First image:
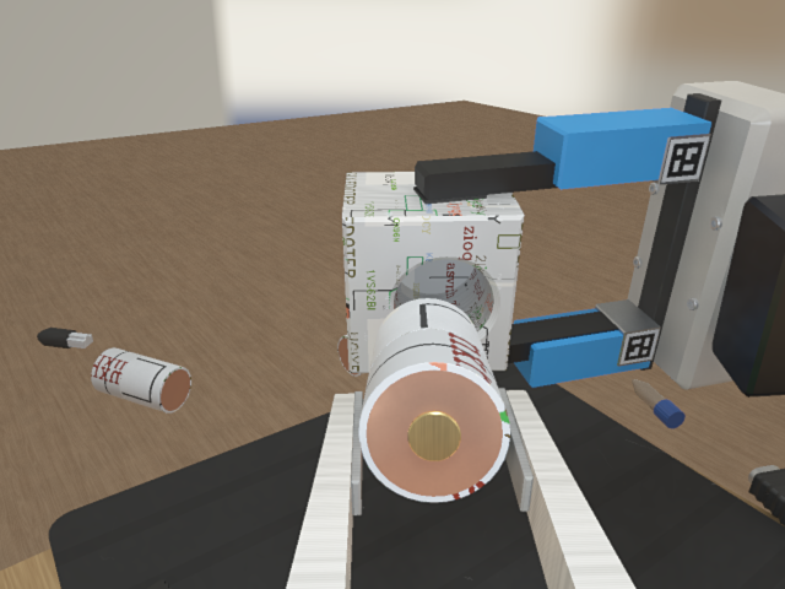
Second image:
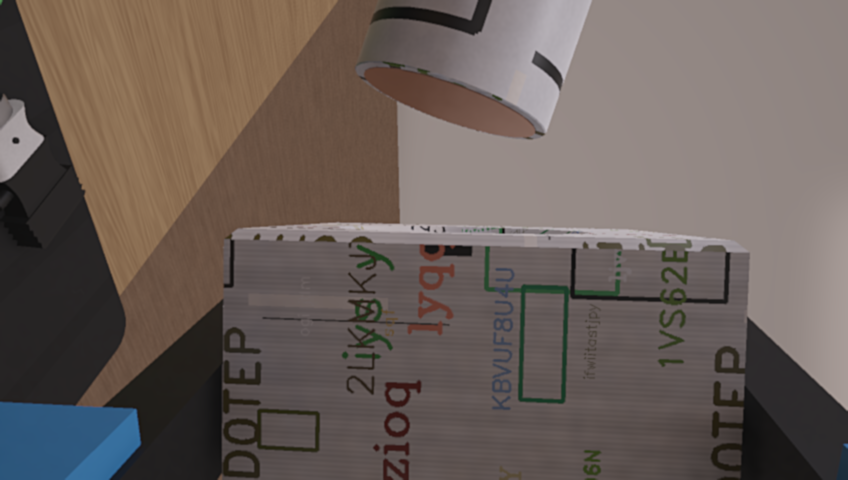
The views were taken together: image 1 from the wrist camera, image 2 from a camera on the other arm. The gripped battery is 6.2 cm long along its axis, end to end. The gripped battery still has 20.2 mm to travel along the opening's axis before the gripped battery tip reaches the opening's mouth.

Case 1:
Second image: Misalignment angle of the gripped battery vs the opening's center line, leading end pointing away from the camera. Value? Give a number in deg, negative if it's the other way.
-3

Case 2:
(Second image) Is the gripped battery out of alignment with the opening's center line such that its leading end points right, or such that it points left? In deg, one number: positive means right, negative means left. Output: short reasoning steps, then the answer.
Leading end at [449, 105]
10 mm back along its center line: [468, 48]
If it were straight, that would be at [450, 44]
The difference has a component of 18.4 px right
At about 6.08 px/mm, that's 18.4 / 6.08 = 3.0 mm
Its tail end leans asin(3.0 / 10) = 17° that way, so its leading end points left
Answer: -17

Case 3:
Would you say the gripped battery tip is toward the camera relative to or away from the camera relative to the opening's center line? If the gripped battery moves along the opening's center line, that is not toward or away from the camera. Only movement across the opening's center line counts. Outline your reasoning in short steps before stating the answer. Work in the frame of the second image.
The second image: leading end at [449, 105], opening at [462, 229]
The first image: leading end at [427, 349], opening at [444, 307]
Let g be the gap along the axis, d the offset away from the second image's camera, and s the offset to the right in the second image
s ≈ -2.7 mm
In the second image it looks 20.4 mm out along the axis: 1.0 g + 0.02 d = 20.4
In the first image it looks -7.7 mm across the axis (right is positive): -0.99 d + 0.17 s = -7.7
Solving: g = 20.3 mm, d = 7.3 mm
Answer: Away

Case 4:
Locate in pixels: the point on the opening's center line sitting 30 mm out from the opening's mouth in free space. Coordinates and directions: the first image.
[454, 359]

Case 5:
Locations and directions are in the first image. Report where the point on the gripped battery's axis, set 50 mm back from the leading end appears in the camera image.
[432, 414]

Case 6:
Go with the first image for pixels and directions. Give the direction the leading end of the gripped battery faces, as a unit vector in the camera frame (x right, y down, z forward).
[0.03, -0.22, 0.98]

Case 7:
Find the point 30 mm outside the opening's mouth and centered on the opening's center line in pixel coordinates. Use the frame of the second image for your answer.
[467, 33]

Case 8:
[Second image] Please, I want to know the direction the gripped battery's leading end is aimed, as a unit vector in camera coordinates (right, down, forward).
[-0.33, 0.95, 0.01]

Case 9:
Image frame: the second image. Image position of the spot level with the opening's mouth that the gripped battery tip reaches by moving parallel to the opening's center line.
[446, 227]

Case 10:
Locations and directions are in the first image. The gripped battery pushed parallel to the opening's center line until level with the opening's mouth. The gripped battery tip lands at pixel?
[422, 315]

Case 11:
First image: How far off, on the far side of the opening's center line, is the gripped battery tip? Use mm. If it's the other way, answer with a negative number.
1.7

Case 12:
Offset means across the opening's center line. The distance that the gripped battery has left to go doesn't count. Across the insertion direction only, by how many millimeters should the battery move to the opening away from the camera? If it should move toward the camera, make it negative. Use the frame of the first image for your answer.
-1.7 mm
